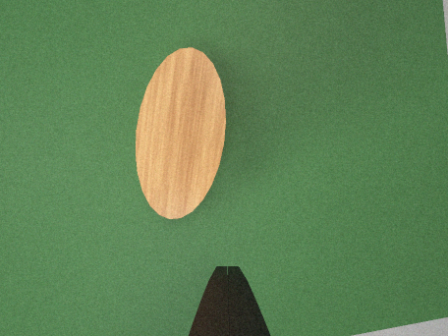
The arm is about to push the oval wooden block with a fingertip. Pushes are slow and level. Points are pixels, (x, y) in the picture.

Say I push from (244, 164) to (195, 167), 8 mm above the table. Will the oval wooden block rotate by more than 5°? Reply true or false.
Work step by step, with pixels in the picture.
In the picture, it goes mostly left.
The center of mass is at (183, 137).
The push's line passes below the center of mass.
Pushing left, below the center of mass, turns it clockwise.
Answer: true
